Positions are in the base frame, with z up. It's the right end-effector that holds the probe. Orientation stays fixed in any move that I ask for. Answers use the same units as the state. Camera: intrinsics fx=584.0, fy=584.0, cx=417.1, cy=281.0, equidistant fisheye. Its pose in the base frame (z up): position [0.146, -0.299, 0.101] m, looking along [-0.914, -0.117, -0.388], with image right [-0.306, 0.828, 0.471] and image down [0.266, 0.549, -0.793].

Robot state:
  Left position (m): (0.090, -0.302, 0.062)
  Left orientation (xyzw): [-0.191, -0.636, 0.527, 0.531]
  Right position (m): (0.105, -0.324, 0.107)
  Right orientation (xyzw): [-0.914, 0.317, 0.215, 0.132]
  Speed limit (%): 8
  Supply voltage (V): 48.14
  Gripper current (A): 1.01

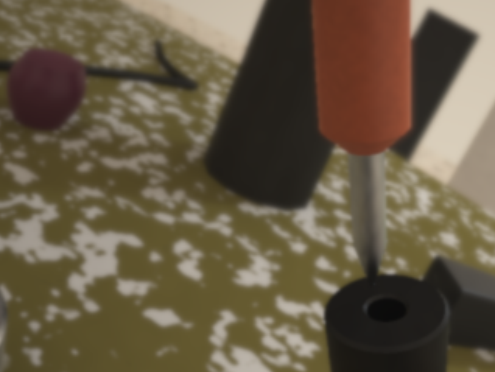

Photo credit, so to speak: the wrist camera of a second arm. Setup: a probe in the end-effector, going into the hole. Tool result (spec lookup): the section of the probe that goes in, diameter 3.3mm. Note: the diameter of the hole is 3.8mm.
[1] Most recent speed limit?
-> 8%
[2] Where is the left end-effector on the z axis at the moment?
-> 0.062
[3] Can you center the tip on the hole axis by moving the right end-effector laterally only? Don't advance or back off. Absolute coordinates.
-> (0.107, -0.322, 0.107)
